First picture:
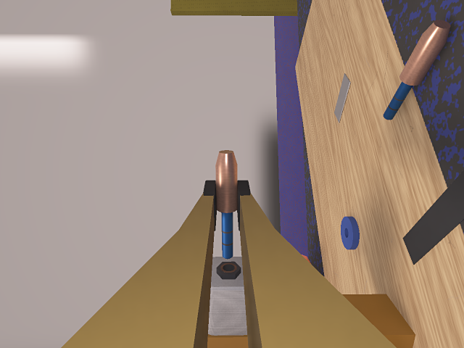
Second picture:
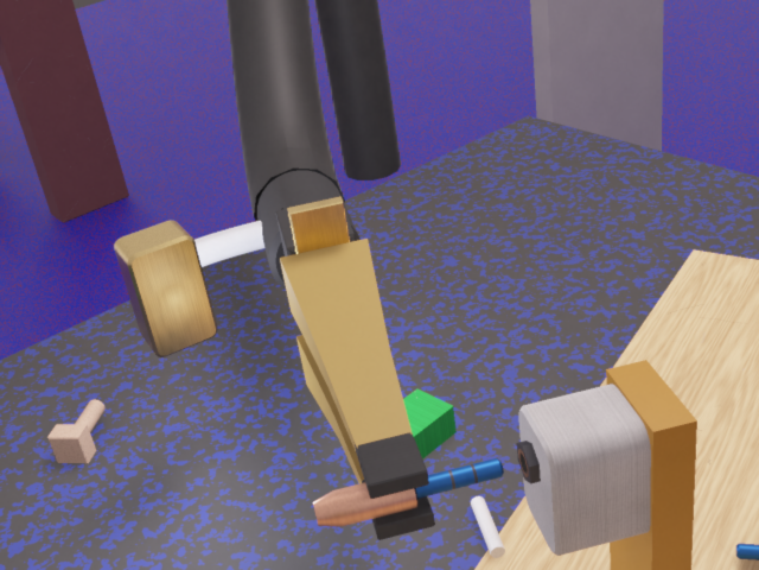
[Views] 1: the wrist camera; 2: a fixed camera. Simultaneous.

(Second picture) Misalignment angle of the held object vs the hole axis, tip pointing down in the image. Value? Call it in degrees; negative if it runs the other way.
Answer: 0

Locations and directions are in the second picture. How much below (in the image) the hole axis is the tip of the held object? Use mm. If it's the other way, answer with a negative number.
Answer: -0.5
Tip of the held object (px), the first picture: (227, 256)
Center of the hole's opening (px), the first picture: (228, 267)
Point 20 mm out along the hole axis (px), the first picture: (228, 237)
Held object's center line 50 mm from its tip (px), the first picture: (226, 173)
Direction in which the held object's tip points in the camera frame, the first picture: [0.01, 0.95, 0.30]
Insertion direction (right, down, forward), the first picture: [0.00, 0.95, 0.31]
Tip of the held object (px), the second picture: (501, 467)
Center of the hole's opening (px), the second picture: (523, 463)
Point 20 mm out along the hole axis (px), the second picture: (464, 478)
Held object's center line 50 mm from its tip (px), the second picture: (351, 505)
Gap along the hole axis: 7.4 mm
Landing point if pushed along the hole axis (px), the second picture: (523, 461)
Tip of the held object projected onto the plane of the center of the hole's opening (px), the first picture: (227, 267)
